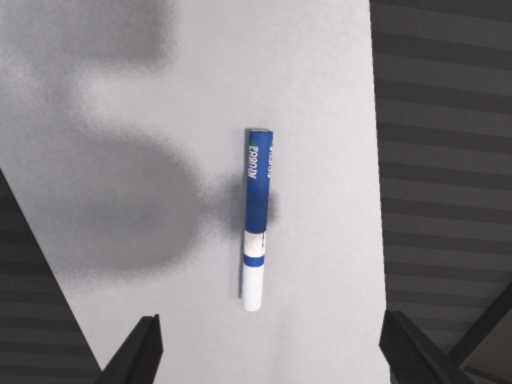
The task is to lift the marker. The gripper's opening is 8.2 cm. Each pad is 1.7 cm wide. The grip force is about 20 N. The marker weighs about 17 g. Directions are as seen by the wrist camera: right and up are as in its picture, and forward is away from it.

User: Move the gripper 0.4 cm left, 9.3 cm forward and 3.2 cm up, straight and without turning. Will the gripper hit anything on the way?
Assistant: No.

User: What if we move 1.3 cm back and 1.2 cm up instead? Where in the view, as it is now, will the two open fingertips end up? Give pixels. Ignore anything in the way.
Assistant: (148, 314) and (398, 309)

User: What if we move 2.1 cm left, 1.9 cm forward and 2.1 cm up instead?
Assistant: (127, 262) and (315, 259)

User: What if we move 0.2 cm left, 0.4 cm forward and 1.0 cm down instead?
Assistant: (159, 353) and (372, 348)

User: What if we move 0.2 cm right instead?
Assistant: (166, 332) and (386, 327)

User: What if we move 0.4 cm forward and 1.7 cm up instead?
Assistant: (165, 283) and (376, 280)

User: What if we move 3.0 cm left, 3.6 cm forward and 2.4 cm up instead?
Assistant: (125, 247) and (291, 245)
